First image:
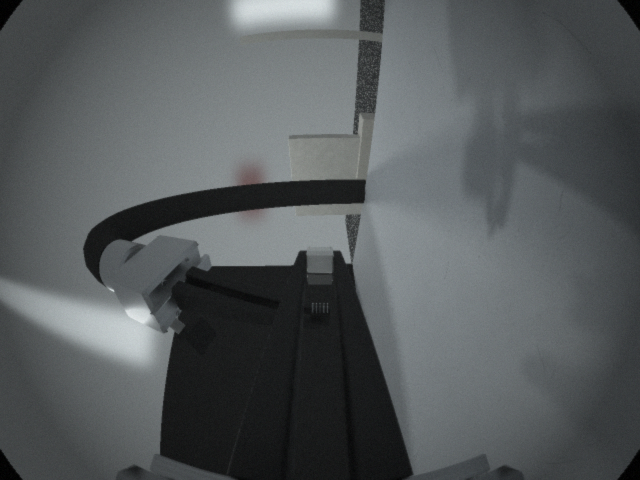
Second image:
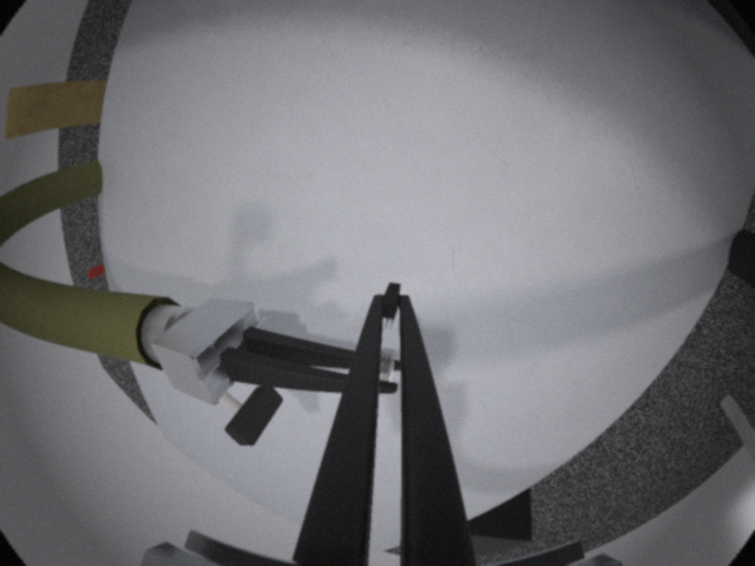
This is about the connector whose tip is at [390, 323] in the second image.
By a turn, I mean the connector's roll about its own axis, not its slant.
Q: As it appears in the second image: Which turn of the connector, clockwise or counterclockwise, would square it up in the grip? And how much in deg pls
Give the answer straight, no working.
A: Counterclockwise, 9.8°

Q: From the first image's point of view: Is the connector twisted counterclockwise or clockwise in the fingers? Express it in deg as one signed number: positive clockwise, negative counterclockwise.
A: -9.8

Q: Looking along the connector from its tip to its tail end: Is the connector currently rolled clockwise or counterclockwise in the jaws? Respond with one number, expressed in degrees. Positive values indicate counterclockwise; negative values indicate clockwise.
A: 9.8
